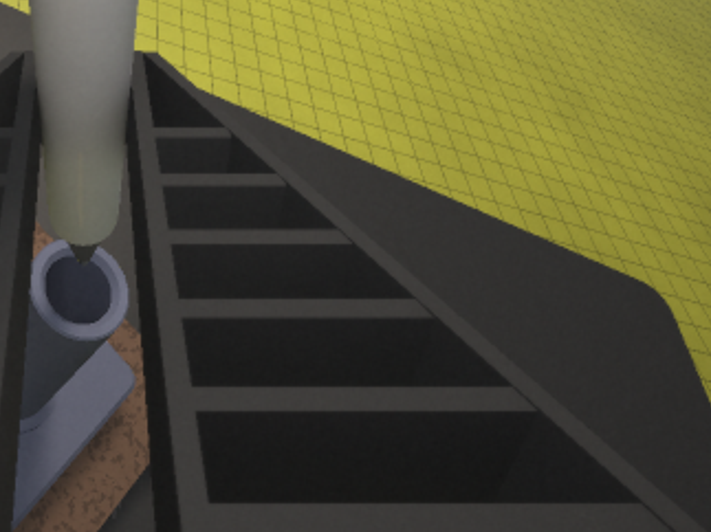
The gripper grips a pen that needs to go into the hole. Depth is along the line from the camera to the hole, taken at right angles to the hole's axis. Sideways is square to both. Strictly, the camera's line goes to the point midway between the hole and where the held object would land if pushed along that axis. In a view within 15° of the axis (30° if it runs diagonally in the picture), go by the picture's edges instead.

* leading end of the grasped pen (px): [83, 264]
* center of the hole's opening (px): [80, 286]
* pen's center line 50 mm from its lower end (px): [83, 103]
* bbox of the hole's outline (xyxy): [46, 252, 113, 321]
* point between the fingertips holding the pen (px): [83, 94]
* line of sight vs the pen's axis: 19°
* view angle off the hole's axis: 32°
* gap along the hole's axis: 1.6 mm
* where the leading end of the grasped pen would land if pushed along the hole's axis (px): [80, 268]
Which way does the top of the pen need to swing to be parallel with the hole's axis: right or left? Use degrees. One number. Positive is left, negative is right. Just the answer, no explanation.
-12
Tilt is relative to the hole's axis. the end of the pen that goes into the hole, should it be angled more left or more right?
left
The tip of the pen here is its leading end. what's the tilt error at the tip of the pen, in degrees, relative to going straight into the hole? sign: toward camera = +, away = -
-19°
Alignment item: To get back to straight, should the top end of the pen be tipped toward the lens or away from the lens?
The top end should be tipped 19° away from the lens.
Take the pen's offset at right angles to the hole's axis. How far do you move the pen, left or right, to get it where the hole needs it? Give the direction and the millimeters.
1.8 mm right
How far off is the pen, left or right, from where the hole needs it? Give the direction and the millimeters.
1.8 mm left
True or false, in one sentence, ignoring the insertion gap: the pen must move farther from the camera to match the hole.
False, it must not move farther from the camera.
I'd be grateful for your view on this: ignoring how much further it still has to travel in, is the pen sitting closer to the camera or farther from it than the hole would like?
farther
